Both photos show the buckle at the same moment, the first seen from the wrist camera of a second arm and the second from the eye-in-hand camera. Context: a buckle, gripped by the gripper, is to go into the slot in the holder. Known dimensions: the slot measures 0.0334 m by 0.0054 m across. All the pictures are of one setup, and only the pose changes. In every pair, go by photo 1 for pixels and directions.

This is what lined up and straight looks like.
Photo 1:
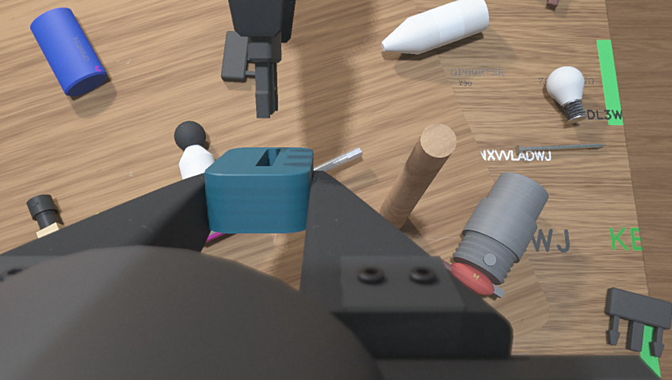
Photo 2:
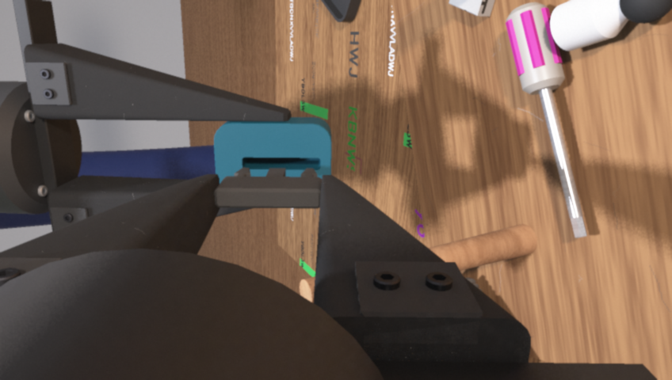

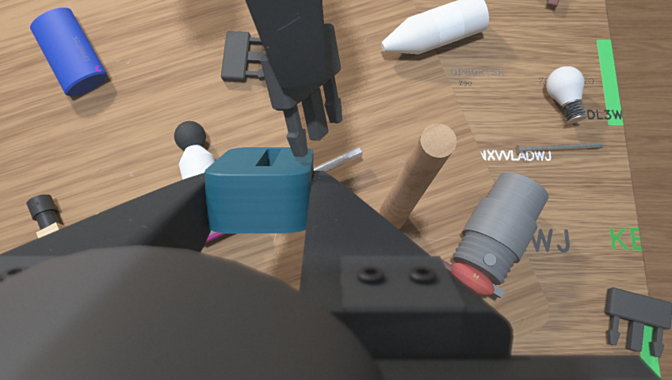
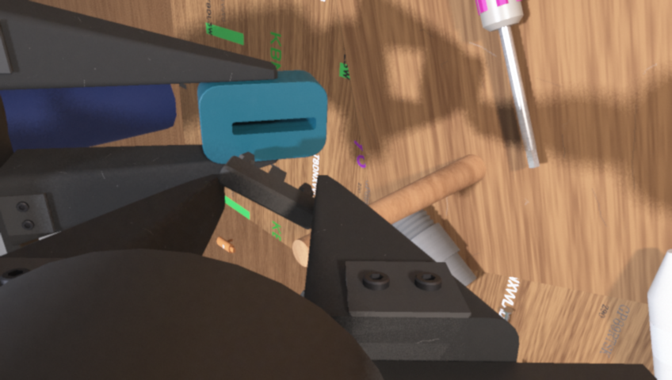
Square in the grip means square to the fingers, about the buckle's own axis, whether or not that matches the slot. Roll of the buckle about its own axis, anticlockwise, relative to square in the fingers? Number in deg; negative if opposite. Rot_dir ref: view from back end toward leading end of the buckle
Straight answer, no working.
-29
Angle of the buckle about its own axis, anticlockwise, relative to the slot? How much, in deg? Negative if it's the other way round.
-29
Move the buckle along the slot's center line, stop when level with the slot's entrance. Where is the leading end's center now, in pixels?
(319, 157)
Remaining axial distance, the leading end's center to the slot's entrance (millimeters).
6.9 mm

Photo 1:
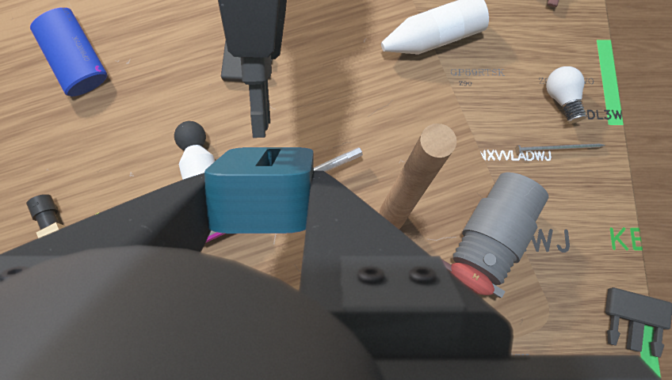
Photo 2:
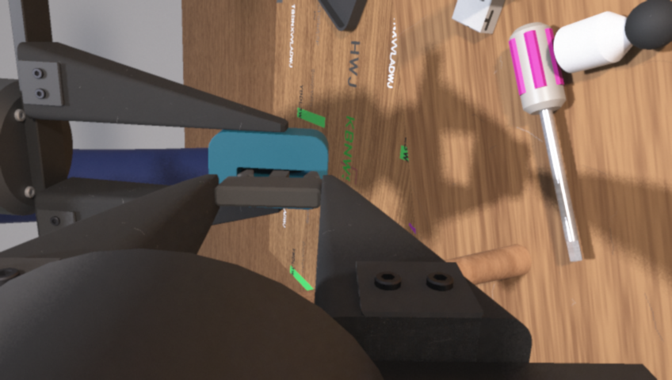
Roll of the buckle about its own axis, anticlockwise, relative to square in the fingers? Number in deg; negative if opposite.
0
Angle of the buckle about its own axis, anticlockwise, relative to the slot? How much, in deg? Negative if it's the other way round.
3
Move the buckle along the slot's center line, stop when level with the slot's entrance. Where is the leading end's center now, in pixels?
(263, 155)
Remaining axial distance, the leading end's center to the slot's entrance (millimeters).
8.9 mm

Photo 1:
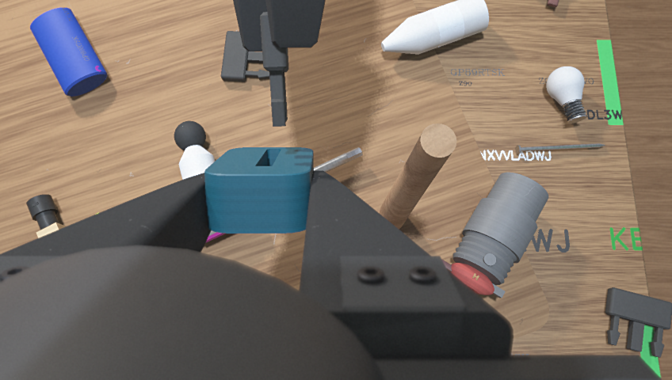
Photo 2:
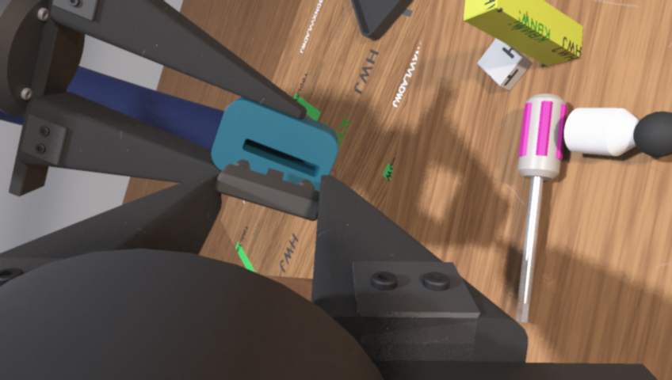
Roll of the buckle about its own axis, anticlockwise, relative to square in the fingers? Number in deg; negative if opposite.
-18
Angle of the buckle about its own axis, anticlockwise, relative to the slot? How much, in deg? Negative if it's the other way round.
3
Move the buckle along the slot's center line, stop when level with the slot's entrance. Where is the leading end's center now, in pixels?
(281, 156)
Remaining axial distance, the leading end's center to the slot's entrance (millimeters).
11.6 mm

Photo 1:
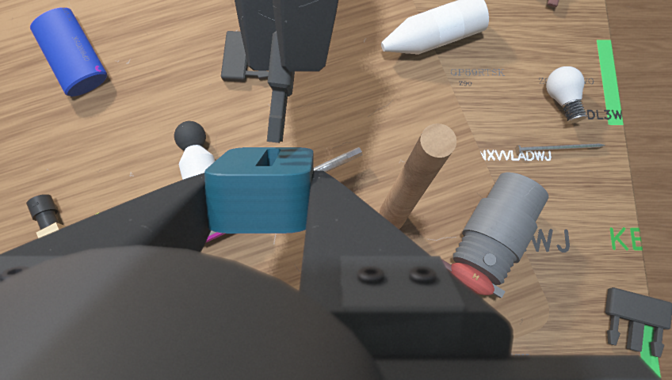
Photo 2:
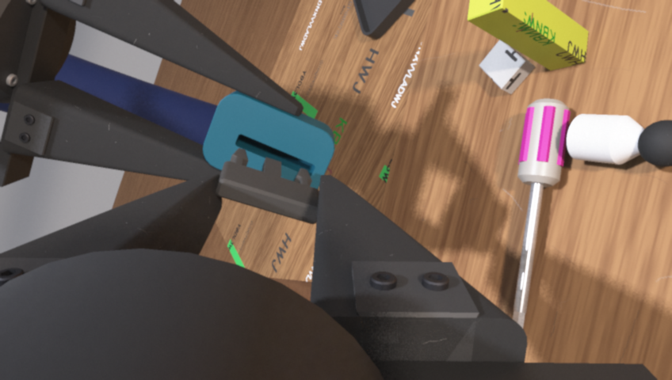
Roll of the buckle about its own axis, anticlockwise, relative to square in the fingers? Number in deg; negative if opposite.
-21
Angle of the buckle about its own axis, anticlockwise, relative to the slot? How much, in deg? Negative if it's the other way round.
2
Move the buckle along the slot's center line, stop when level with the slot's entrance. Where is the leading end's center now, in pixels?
(275, 156)
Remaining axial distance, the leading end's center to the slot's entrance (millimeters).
5.2 mm

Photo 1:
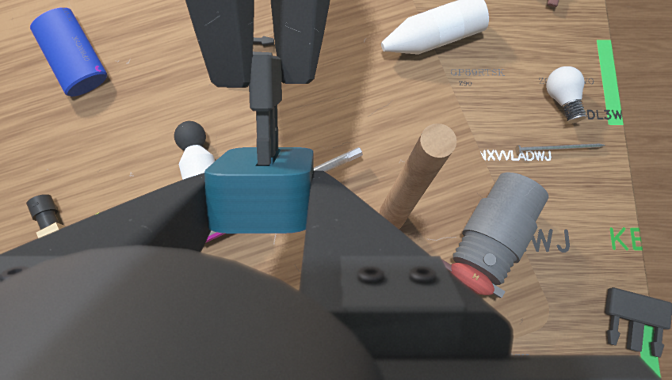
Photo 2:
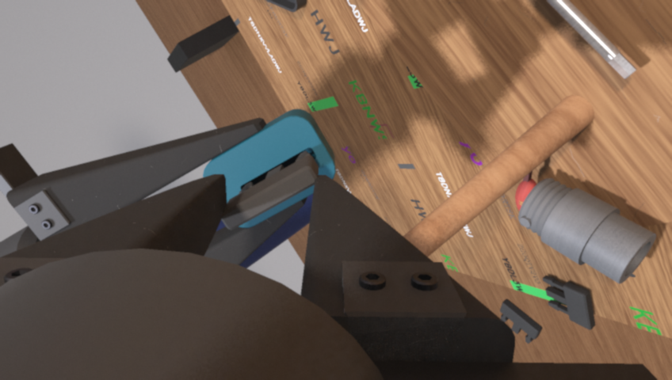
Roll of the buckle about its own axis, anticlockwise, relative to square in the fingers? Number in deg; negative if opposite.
30
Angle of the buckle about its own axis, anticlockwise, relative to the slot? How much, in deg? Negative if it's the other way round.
0
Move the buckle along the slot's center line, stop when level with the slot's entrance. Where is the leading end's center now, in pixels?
(268, 156)
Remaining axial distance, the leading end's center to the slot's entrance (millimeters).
0.2 mm
